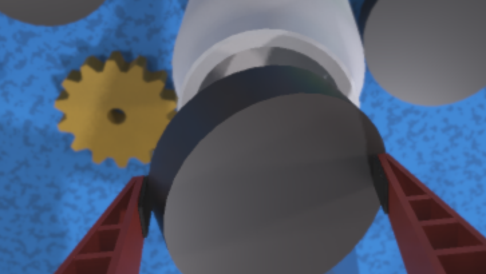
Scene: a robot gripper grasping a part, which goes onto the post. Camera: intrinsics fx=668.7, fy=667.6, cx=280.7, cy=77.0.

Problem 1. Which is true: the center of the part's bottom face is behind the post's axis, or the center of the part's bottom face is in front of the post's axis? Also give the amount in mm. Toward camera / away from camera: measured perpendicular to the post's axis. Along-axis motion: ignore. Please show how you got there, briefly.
Leading end at (258,166), post at (268,115)
Gap along the axis ≈ 20.5 mm
Pushed straight on, it lands at (259,129)
Its miss has a component of 13.8 px away from the viewer
Scale that way ≈ 2.91 px/mm
Offset = 13.8 / 2.91 = 4.7 mm
=> 4.7 mm behind
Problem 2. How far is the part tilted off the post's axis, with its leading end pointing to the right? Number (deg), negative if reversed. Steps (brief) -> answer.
Leading end at (258,166)
10 mm back along its center line: (272,186)
If it were straight, that would be at (257,188)
The difference has a component of 14.1 px to the right
At about 3.85 px/mm, that's 14.1 / 3.85 = 3.7 mm
Its rear end leans asin(3.7 / 10) = 22° that way, so its leading end points to the left
=> -22
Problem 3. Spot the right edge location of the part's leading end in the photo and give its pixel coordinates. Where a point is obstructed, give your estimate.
(356,146)
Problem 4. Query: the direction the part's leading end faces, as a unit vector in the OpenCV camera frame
[-0.38, -0.40, 0.83]
